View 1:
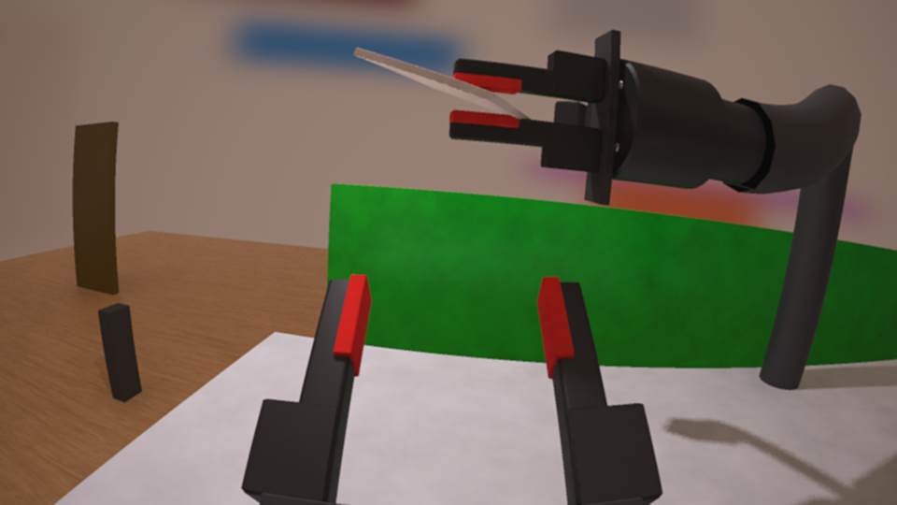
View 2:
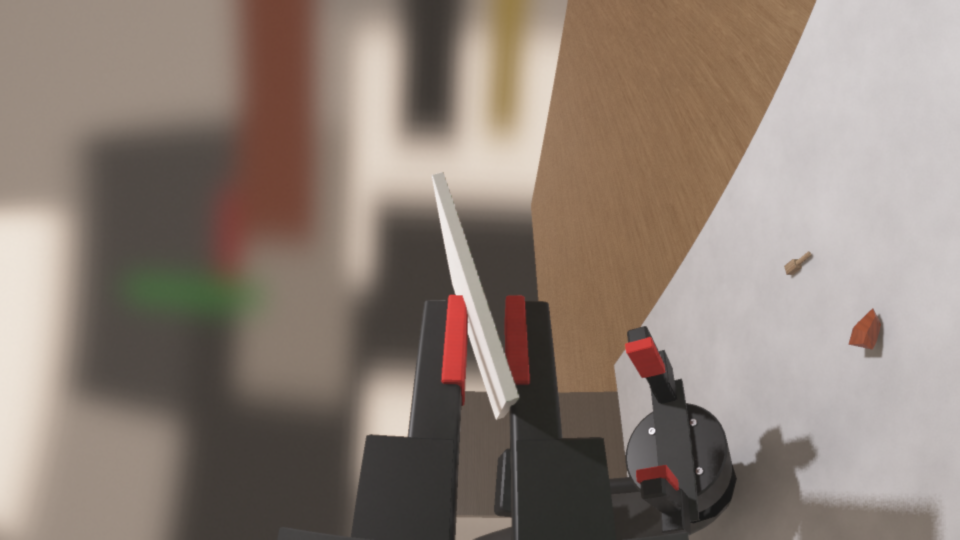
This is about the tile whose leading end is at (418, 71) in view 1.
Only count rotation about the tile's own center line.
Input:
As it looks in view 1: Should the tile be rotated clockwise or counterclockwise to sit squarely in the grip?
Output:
Counterclockwise
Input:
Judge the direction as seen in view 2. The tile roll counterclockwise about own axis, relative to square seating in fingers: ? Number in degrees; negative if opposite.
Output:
18
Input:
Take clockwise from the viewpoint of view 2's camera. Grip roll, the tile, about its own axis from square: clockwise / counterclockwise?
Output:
Counterclockwise
